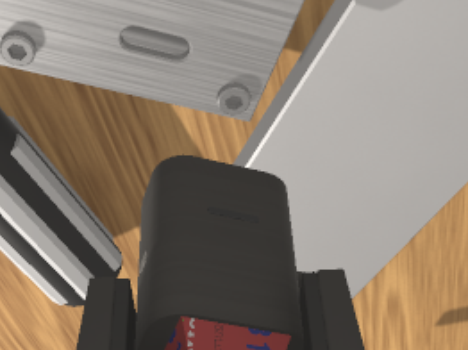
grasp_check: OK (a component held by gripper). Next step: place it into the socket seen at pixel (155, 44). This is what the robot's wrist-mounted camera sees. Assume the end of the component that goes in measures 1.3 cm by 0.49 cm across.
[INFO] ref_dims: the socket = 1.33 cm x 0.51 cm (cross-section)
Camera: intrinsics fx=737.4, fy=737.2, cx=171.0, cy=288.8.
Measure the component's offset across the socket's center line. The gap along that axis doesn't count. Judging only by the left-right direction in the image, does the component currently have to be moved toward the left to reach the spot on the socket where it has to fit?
Yes

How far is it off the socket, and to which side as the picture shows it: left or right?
11 mm to the right

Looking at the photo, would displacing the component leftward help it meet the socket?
Yes

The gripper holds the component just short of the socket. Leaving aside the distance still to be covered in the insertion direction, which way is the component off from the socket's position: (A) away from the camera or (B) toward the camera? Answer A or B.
A
